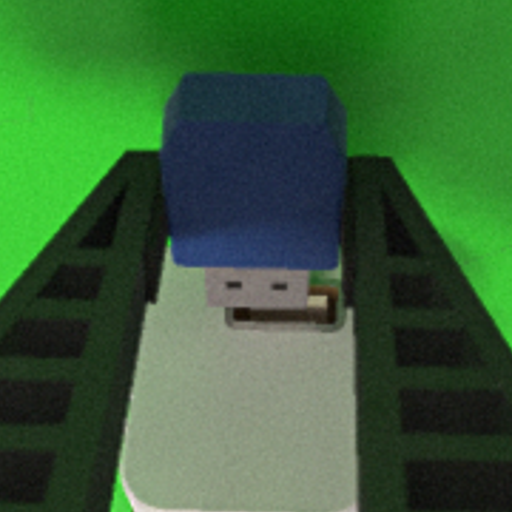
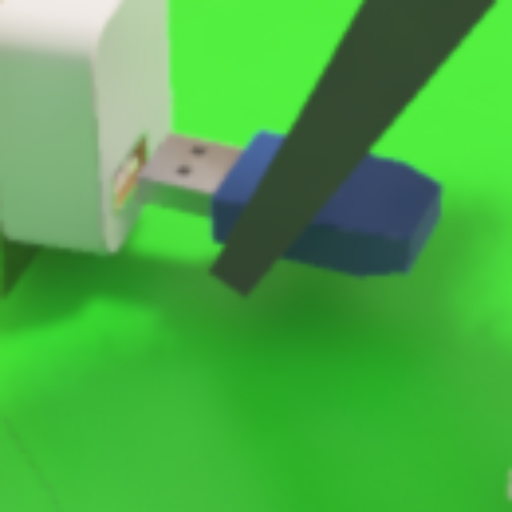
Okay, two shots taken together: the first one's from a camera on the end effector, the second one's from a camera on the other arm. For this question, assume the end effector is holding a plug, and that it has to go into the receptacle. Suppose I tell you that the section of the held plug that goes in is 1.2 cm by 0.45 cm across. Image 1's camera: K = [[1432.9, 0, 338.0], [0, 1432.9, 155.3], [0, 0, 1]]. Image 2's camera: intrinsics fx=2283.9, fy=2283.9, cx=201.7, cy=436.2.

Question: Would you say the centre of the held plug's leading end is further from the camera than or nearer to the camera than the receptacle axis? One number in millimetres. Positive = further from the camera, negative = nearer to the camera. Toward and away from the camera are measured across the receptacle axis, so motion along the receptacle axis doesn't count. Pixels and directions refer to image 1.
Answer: 1.1
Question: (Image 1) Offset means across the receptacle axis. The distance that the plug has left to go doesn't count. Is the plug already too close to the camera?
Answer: No
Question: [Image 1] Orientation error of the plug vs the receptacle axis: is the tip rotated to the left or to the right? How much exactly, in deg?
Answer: left, 4.3°
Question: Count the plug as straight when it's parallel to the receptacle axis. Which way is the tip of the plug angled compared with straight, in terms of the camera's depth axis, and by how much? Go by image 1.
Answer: Toward the camera, 1.6°
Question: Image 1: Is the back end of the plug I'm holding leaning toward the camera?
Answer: No.
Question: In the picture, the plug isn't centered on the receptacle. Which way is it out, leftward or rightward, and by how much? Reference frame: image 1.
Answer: Leftward, 3.1 mm
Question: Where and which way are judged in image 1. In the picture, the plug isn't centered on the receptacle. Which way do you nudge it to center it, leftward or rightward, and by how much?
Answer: Rightward, 3.1 mm
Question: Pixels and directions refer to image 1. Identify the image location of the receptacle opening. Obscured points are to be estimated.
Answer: [286, 304]
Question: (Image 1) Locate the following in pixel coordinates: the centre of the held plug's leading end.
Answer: [258, 292]
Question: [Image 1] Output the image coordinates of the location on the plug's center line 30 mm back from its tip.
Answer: [254, 151]
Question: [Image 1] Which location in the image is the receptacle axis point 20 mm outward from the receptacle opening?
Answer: [274, 223]
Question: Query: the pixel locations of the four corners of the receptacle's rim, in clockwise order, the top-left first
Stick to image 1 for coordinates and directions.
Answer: [236, 284], [338, 286], [336, 324], [232, 321]
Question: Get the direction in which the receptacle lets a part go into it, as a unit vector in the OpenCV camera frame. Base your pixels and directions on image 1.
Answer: [0.03, 0.53, 0.85]
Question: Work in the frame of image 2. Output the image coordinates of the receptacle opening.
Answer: [130, 173]
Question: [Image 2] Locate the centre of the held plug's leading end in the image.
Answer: [153, 166]
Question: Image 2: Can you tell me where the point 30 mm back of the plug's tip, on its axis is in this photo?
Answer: [359, 213]
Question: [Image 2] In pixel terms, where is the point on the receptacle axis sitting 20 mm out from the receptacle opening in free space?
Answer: [270, 193]
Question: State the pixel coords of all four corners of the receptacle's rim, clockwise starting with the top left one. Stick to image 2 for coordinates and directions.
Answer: [144, 134], [146, 166], [115, 212], [114, 180]
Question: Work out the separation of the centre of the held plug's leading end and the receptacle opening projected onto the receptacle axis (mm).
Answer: 2.1 mm
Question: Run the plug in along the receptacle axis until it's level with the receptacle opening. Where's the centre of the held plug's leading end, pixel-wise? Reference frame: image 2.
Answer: [138, 164]
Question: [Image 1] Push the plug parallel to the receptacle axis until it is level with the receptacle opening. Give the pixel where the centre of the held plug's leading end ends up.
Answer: [259, 300]
